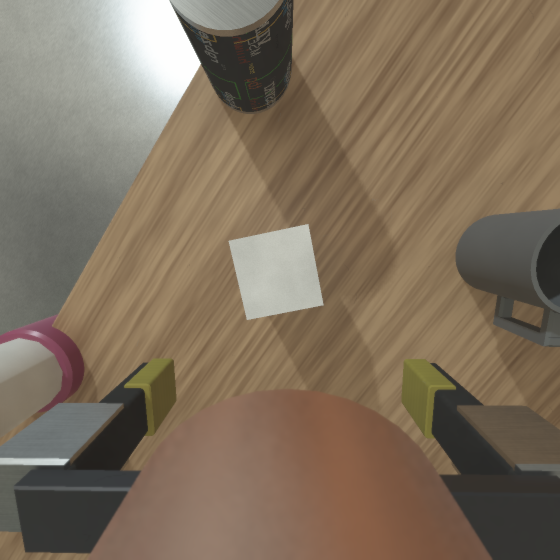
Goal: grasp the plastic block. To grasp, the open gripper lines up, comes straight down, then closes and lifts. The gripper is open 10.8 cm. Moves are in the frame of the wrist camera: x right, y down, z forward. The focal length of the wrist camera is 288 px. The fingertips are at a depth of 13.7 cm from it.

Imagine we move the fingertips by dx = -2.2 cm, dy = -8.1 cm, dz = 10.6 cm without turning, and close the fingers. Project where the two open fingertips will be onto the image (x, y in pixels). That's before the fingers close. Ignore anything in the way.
(194, 241) and (322, 239)

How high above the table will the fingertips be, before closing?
3.9 cm

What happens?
It's held firmly, and lifts cleanly.

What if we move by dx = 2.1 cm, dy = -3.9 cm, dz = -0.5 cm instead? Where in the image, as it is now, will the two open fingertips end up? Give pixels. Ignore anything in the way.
(216, 301) and (452, 300)

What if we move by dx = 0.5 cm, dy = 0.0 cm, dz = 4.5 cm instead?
(208, 355) and (379, 356)

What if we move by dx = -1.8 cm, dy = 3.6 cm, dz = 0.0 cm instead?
(138, 455) and (363, 458)

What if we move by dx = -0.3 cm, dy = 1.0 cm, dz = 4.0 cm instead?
(193, 374) and (369, 374)

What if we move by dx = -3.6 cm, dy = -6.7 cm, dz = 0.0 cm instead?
(100, 241) and (325, 239)

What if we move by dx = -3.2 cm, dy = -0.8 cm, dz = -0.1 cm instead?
(106, 364) and (334, 364)

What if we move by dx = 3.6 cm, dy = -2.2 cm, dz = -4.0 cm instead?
(238, 355) and (559, 356)

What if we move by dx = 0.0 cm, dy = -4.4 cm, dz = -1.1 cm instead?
(166, 290) and (413, 289)
